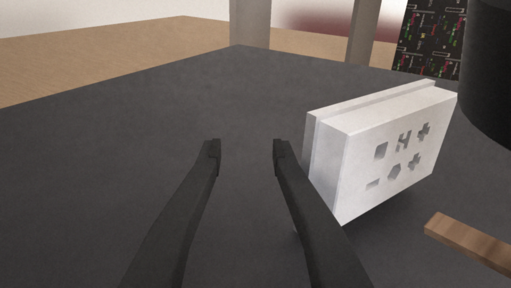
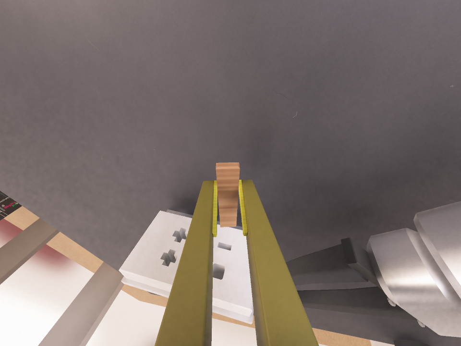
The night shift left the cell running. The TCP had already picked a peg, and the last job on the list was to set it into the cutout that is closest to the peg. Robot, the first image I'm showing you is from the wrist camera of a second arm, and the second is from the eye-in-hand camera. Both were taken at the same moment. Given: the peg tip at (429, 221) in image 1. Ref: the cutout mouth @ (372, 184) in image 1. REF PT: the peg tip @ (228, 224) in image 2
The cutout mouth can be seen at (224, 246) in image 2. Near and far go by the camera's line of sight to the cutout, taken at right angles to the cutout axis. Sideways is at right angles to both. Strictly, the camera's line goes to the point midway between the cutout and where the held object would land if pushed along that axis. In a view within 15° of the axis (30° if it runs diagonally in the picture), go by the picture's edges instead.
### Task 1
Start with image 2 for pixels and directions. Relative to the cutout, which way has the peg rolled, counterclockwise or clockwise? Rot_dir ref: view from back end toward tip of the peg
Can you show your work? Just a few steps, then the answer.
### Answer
Across its tip, its midline runs from (221, 224) to (234, 224)
Matched to the cutout, that would run from (221, 223) to (234, 226)
So it's rolled about 16° counterclockwise
Answer: Counterclockwise
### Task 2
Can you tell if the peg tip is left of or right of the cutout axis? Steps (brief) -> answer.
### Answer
Tip at (228, 224), cutout at (224, 246)
Gap along the axis ≈ 36.3 mm
Pushed straight in, it lands at (226, 246)
Its miss has a component of 1.9 px right
Scale that way ≈ 1.05 px/mm
Offset = 1.9 / 1.05 = 1.8 mm
Answer: Right
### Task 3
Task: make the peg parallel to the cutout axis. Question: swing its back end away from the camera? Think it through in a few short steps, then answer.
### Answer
If it were straight, the peg would be seen about 33° from end-on
It's seen about 28° from end-on
Its back end leans 33 - 28 = 5° toward the camera, so its tip points away from the camera
Answer: Yes
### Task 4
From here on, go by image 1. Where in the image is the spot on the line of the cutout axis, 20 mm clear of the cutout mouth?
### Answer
(402, 202)
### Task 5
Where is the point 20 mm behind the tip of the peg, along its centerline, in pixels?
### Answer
(472, 242)
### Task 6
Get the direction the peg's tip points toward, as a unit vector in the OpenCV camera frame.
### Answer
[-0.61, -0.32, 0.73]
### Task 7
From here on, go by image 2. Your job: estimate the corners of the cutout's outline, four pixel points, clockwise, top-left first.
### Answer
(218, 242), (231, 245), (230, 250), (217, 247)
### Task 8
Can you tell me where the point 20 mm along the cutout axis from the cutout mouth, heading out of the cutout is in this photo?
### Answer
(225, 235)
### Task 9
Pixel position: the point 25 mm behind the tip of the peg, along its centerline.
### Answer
(228, 207)
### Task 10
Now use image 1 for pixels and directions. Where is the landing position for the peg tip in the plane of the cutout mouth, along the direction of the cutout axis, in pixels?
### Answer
(370, 186)
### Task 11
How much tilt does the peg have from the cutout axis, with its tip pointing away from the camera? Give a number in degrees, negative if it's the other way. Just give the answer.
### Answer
2
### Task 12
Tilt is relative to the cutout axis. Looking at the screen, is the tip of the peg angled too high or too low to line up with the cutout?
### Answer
Too low
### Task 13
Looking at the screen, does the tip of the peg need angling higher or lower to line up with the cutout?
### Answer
Higher
